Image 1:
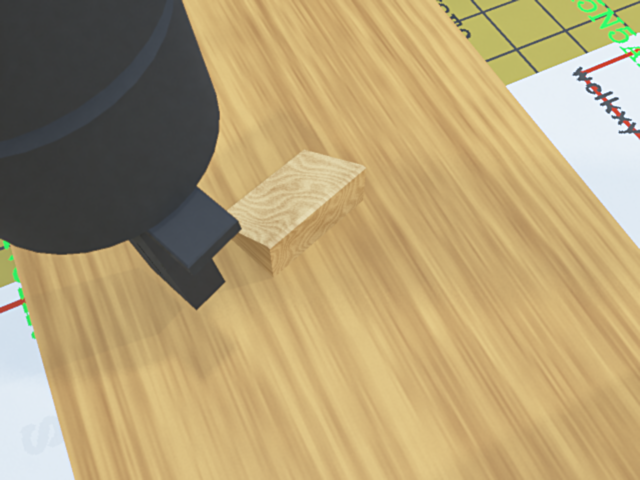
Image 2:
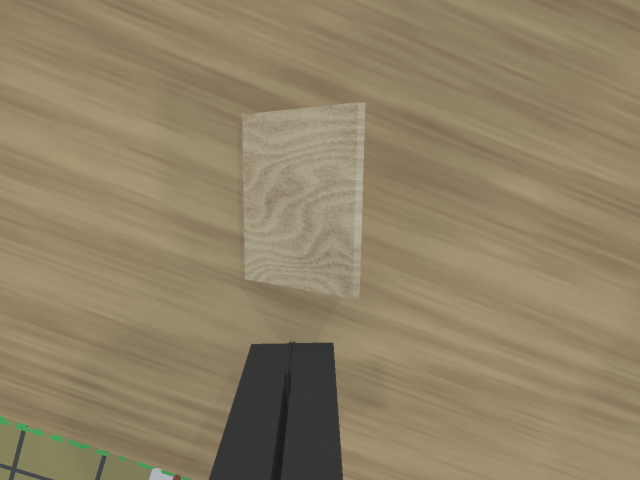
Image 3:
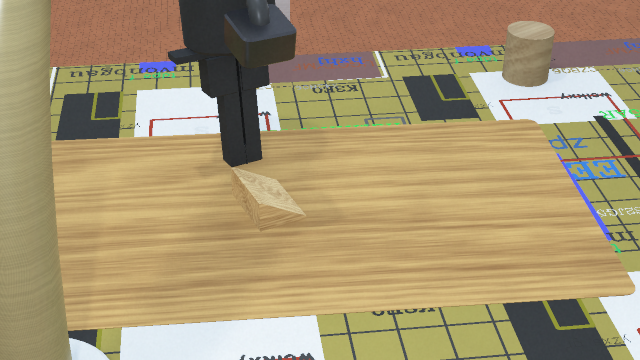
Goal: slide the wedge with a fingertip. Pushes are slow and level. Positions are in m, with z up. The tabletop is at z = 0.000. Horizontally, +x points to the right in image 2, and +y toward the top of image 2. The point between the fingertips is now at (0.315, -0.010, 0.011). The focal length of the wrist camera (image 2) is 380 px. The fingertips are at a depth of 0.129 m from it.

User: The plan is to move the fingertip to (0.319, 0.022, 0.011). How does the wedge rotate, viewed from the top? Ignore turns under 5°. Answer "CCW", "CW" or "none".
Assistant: none

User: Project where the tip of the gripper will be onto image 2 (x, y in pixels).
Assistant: (304, 269)

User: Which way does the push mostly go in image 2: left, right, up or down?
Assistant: up
